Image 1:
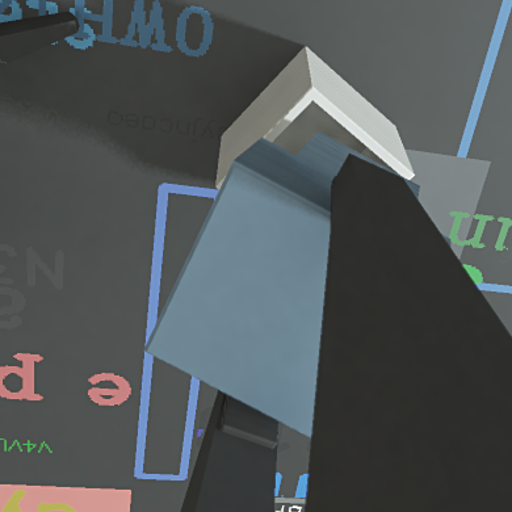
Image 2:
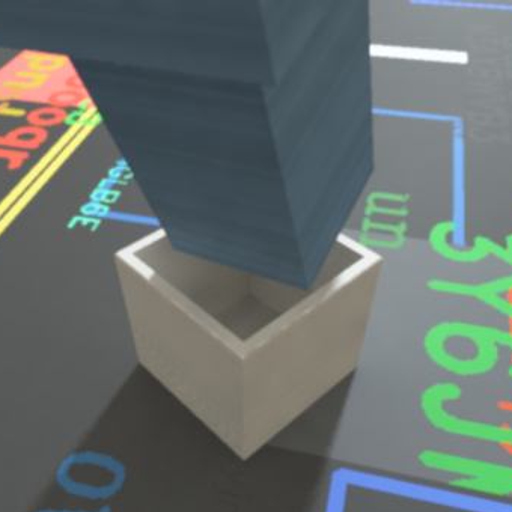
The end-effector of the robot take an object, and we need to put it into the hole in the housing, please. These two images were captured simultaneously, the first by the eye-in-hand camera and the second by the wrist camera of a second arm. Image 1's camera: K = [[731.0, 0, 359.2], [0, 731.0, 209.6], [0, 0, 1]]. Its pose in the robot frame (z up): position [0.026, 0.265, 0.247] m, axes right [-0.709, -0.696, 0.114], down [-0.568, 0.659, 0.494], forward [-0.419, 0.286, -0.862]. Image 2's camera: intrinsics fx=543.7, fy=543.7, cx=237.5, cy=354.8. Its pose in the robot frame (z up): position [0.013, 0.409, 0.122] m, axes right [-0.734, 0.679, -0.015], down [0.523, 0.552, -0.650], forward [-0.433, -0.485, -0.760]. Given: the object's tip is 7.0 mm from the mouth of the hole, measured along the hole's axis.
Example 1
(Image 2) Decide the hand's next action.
Tilt the object's rear end 12° to the right and 14° away from the viewer, pivoting on its tip. Turn it 17° clockwise, as seen from its rear end. Move the object 5.8 mm to the left and 7.8 mm toward the viewer. Then push it straight in.
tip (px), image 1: (343, 206)
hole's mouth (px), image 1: (316, 181)
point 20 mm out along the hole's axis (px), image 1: (320, 212)
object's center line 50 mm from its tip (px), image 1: (314, 264)
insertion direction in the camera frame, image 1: [-0.11, -0.49, 0.86]
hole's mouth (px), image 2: (247, 255)
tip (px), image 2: (272, 210)
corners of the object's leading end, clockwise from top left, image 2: (242, 143), (374, 169), (309, 291), (174, 249)
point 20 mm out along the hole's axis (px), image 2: (247, 178)
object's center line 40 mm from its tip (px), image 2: (229, 52)
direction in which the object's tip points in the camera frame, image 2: [0.24, 0.45, 0.86]
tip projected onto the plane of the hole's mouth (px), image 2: (271, 234)
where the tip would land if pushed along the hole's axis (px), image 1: (341, 195)
